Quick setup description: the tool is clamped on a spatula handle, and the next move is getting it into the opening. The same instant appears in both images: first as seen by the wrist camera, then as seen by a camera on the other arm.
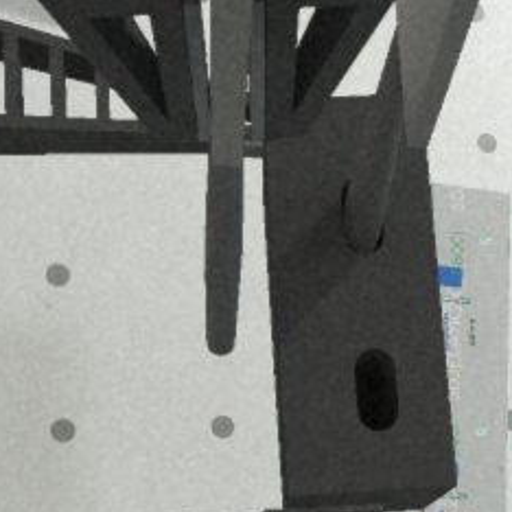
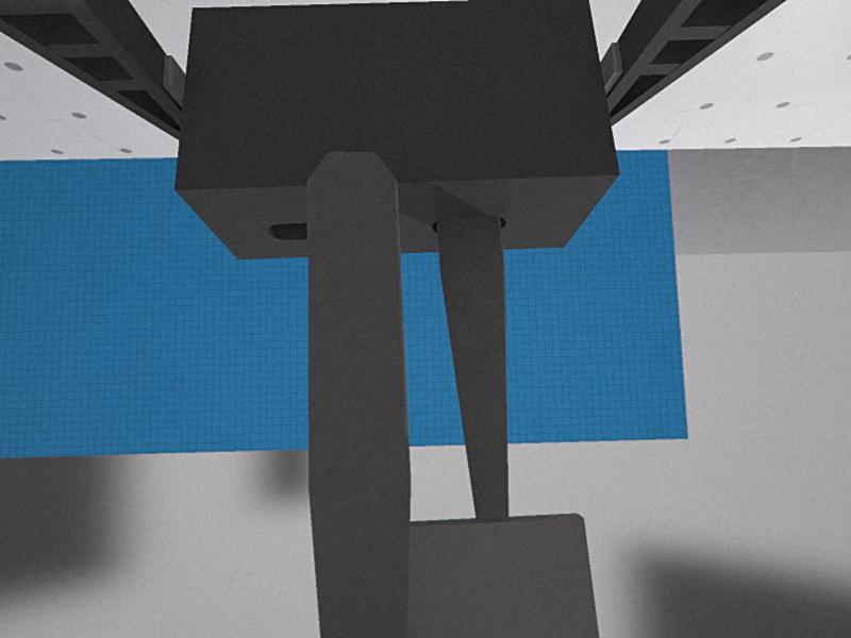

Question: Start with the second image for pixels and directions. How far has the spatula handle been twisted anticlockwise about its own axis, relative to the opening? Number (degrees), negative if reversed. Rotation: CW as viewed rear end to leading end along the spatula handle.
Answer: -5

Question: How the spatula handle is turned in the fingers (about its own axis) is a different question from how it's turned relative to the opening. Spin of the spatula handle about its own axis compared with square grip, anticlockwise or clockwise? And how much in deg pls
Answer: 5 degrees clockwise

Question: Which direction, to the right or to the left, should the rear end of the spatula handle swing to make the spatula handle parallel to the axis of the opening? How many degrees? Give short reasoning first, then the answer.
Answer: Leading end at (352, 157)
50 mm back along its center line: (361, 535)
If it were straight, that would be at (356, 539)
The difference has a component of 6.9 px to the right
At about 8.61 px/mm, that's 6.9 / 8.61 = 0.8 mm
Its rear end leans asin(0.8 / 50) = 1° that way, so its leading end points to the left
So: 1 degree left

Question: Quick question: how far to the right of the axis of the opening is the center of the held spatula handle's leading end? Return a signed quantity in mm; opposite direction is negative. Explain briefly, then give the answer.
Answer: Leading end at (352, 157), opening at (305, 231)
Gap along the axis ≈ 1.8 mm
Pushed straight in, it lands at (352, 146)
Its miss has a component of 44.6 px to the right
Scale that way ≈ 6.01 px/mm
Offset = 44.6 / 6.01 = 7.4 mm
So: 7.4

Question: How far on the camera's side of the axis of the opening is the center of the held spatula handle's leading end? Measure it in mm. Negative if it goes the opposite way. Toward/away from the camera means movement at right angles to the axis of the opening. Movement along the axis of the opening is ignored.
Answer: 28.0

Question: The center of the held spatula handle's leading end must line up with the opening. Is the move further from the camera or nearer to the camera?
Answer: Further

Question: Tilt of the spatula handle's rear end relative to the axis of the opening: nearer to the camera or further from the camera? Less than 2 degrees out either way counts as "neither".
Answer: Further

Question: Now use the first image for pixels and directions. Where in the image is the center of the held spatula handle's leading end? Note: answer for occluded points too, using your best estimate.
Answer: (221, 327)

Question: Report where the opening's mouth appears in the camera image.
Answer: (376, 389)

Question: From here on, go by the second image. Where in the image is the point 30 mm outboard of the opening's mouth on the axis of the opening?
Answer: (303, 384)

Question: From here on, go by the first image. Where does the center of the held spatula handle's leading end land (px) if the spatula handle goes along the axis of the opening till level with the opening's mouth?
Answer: (221, 330)

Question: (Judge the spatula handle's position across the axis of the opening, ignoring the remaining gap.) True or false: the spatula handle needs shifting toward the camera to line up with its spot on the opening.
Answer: True

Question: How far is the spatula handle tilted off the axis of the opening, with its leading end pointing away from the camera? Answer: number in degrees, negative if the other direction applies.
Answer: -1
